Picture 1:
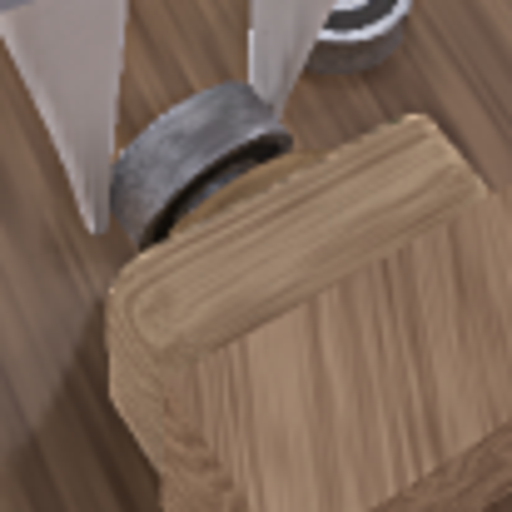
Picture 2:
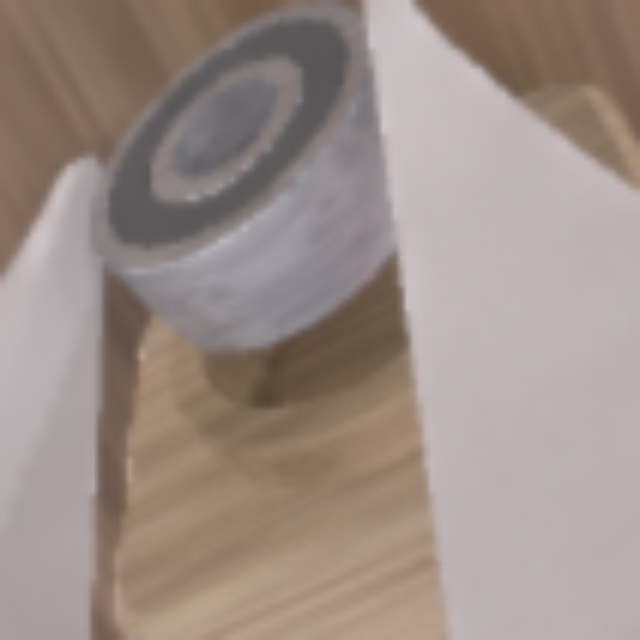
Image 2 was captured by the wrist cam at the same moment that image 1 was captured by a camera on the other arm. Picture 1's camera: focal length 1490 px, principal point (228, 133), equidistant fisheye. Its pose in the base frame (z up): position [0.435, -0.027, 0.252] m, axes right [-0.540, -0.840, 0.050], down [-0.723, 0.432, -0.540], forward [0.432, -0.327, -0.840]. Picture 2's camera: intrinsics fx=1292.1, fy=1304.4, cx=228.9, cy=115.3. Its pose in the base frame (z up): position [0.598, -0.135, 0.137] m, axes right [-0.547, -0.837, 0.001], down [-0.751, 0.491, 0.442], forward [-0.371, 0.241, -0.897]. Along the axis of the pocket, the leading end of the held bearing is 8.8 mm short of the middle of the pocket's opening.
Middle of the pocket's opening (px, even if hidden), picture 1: (244, 231)
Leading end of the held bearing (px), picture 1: (217, 194)
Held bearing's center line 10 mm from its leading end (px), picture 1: (183, 152)
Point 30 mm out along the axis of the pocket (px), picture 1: (154, 107)
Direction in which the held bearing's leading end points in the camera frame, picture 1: [0.59, 0.74, -0.32]
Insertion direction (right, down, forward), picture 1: [0.54, 0.72, -0.43]
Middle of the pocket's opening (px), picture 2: (344, 273)
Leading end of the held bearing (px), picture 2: (297, 208)
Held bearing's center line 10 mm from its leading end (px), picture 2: (235, 140)
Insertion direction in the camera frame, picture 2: [0.55, 0.75, 0.37]
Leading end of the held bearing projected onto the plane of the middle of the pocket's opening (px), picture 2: (343, 272)
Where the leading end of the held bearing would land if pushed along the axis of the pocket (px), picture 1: (244, 232)
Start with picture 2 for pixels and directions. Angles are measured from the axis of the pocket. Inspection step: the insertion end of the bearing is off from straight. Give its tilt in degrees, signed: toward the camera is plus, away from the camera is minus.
-4°
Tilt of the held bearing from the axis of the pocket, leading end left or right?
Right
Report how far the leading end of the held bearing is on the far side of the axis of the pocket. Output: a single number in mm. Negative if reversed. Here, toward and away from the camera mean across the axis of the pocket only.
0.2
